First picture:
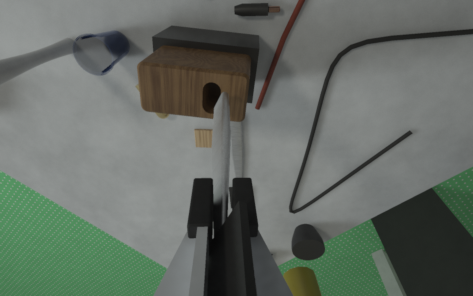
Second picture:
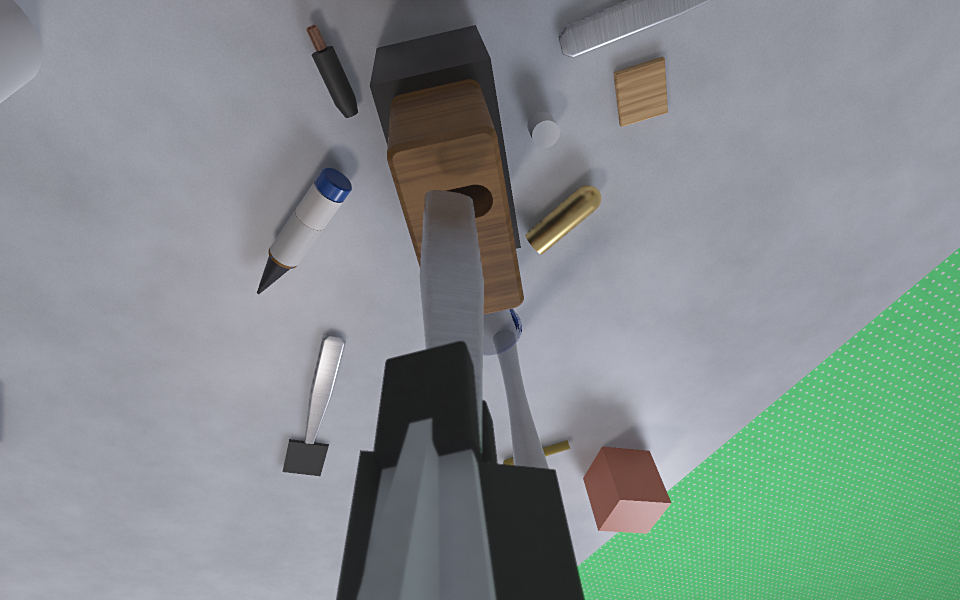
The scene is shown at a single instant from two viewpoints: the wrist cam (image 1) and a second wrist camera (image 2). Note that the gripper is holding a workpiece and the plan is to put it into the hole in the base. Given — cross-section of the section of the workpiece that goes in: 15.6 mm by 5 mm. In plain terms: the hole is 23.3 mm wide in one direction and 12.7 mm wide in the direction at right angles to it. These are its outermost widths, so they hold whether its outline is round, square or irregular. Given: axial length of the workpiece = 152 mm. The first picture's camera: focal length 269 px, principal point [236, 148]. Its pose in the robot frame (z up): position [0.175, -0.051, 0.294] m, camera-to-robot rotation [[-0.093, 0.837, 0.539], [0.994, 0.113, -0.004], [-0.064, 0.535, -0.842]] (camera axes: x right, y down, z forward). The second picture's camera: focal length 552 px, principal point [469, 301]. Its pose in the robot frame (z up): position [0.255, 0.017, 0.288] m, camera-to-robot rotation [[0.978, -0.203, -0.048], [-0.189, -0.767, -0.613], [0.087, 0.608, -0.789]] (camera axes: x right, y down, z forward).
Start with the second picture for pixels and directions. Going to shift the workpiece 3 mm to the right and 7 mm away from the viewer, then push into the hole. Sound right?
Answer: No. Tilt the workpiece's back end 6° away from the viewer, pivoting on its leading end. Twist it 22° anticlockwise, as seen from its back end. Then make that move, and push it straight in.
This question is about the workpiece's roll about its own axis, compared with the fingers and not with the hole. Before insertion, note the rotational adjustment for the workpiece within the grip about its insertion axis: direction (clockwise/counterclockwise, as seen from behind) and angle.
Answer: Counterclockwise, 26°
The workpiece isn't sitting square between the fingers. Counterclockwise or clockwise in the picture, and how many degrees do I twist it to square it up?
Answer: Counterclockwise, 26°
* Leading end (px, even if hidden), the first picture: [221, 100]
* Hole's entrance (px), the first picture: [211, 98]
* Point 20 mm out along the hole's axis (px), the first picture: [207, 110]
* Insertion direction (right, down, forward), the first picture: [0.06, -0.54, 0.84]
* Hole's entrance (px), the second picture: [459, 204]
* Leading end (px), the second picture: [448, 195]
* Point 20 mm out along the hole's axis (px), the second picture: [464, 234]
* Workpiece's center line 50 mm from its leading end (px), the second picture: [451, 269]
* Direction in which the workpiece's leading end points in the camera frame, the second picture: [-0.05, -0.53, 0.85]
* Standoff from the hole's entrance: 7 mm
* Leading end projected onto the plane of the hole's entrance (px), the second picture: [447, 187]
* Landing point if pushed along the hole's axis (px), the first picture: [222, 96]
